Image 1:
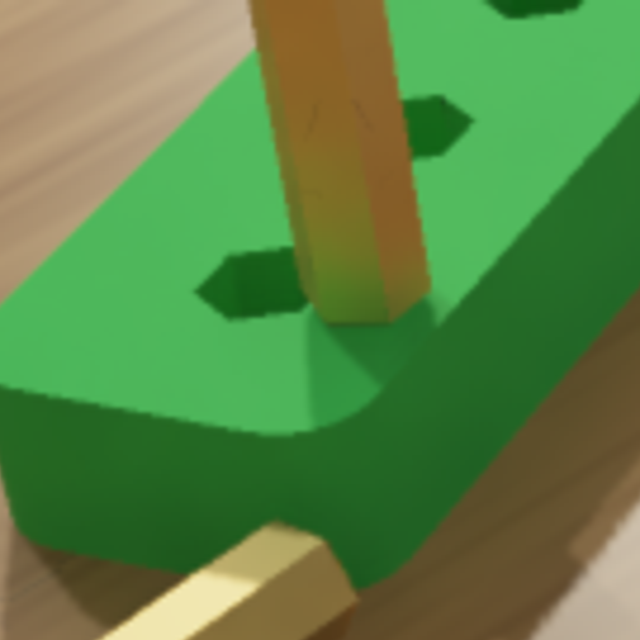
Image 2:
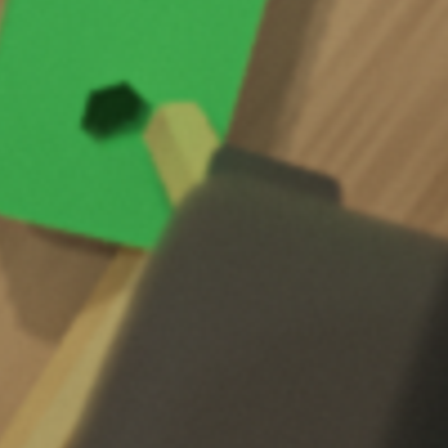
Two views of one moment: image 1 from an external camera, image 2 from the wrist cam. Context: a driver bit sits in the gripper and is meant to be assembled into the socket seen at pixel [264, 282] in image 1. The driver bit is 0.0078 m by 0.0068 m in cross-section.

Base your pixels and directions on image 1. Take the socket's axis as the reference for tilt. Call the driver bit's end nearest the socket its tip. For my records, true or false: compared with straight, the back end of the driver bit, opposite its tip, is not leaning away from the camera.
True

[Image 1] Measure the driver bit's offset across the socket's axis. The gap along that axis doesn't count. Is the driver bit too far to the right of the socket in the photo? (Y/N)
Y

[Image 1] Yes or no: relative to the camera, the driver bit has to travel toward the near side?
No

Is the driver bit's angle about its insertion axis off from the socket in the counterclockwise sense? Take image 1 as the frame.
No.
